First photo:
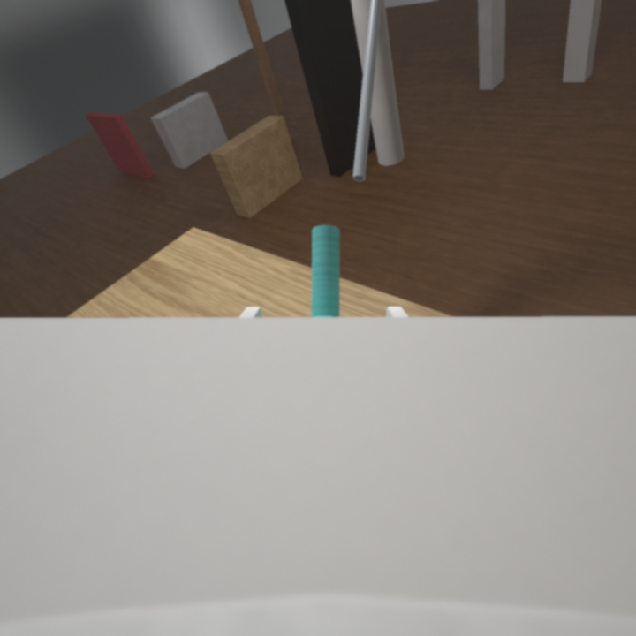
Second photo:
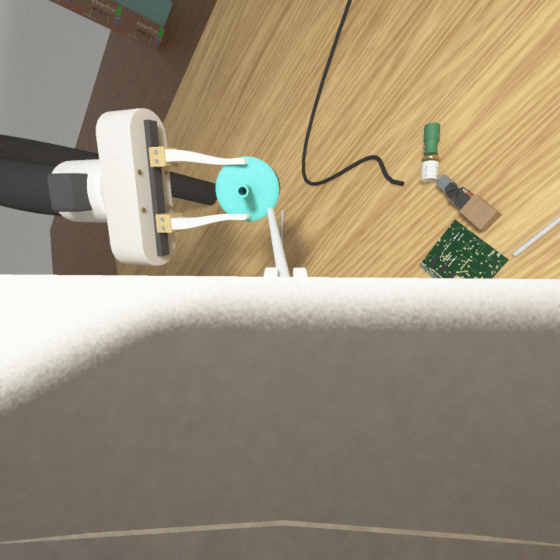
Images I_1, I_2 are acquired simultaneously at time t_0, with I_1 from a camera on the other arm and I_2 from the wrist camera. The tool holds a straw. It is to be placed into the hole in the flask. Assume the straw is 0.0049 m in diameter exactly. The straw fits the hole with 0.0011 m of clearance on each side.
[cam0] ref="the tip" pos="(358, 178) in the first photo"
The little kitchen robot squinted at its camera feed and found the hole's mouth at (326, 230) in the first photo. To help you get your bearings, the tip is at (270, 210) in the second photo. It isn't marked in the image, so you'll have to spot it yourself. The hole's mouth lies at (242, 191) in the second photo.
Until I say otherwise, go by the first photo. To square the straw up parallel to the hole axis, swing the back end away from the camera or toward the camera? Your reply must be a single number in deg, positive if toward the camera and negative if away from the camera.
4

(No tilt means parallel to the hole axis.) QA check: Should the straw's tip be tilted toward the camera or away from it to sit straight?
The tip should be tilted 4° away from the camera.

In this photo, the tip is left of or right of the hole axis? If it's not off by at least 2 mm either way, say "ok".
Right

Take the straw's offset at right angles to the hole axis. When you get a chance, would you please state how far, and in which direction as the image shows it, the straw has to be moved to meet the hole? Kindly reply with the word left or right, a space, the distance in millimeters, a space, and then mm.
left 12.4 mm

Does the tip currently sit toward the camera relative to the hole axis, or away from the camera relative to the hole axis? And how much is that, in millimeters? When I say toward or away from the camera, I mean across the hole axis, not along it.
23.7 mm away

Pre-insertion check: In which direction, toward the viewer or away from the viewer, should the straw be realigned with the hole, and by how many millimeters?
Toward the viewer, 23.7 mm

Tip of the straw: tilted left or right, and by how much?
Left by 5°

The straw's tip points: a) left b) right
a

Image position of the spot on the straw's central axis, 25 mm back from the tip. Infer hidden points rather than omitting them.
(364, 124)

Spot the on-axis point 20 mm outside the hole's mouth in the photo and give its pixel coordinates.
(326, 175)

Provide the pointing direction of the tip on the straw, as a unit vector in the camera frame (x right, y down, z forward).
[-0.10, 0.97, -0.21]

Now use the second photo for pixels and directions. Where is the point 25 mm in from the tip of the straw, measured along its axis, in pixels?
(271, 217)

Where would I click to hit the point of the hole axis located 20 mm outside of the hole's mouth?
(239, 192)

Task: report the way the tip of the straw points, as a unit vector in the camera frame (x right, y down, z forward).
[-0.08, -0.34, 0.94]

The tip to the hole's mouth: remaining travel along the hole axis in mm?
30.2 mm

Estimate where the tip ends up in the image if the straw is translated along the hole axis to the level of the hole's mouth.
(271, 207)

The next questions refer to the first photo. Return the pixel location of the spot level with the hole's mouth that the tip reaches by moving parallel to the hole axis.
(359, 249)
